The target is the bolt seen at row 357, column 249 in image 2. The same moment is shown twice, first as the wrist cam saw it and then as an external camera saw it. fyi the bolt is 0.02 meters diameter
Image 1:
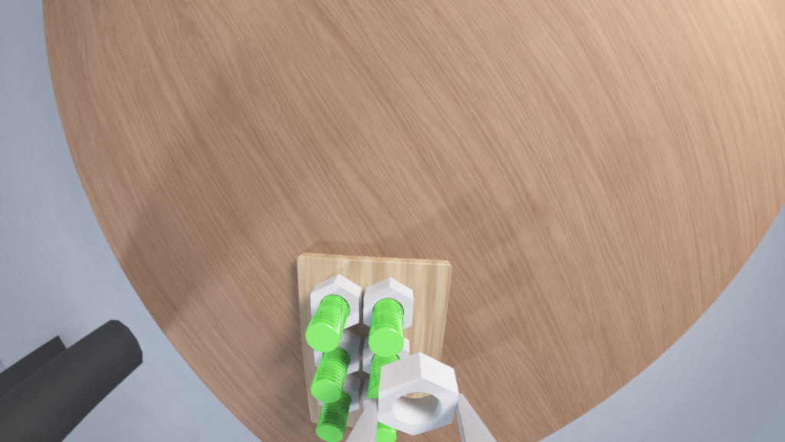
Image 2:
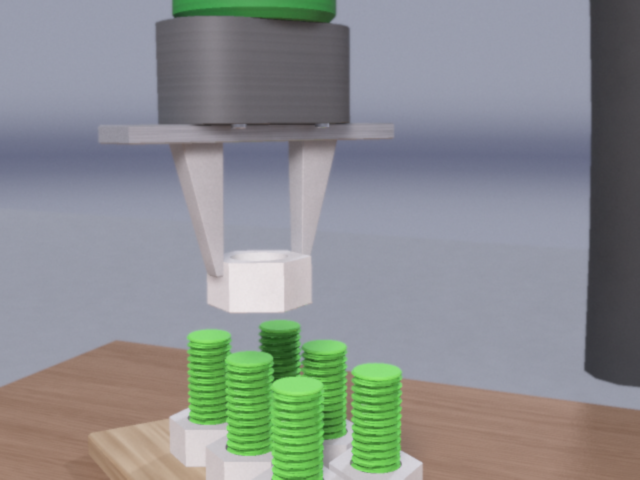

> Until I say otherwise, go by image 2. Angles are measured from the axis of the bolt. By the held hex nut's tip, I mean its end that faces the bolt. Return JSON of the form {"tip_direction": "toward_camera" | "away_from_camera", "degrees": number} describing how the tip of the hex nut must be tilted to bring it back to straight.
{"tip_direction": "away_from_camera", "degrees": 2.4}

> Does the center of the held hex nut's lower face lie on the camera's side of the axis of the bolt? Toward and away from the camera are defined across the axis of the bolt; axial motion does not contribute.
Yes

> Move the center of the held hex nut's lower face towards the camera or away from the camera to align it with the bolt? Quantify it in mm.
41.9 mm away

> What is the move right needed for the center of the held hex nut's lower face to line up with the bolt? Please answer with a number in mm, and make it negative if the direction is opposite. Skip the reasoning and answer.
-4.0

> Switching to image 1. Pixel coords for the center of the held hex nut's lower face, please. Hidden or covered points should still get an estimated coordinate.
(415, 382)

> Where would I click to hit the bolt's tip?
(383, 397)

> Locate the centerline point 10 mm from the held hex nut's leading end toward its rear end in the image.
(416, 397)

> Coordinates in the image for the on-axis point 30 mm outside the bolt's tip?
(381, 433)

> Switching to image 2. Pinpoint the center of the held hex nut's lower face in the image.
(259, 303)

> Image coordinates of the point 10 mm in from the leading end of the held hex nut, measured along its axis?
(259, 276)

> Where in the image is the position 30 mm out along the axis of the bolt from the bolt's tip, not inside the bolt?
(248, 284)

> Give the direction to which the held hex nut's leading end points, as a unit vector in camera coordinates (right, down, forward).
[0.01, 0.99, 0.12]

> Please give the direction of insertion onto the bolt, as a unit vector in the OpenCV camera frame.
[0.00, 0.99, 0.16]

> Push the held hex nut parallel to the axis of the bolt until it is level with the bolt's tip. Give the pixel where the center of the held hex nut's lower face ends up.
(260, 389)

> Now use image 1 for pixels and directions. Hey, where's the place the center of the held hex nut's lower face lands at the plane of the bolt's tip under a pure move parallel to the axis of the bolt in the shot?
(413, 346)

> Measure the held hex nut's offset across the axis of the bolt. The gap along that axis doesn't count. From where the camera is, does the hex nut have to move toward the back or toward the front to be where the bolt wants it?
back

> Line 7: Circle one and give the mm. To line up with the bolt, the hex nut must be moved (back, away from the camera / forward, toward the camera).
Back, away from the camera, 38.6 mm
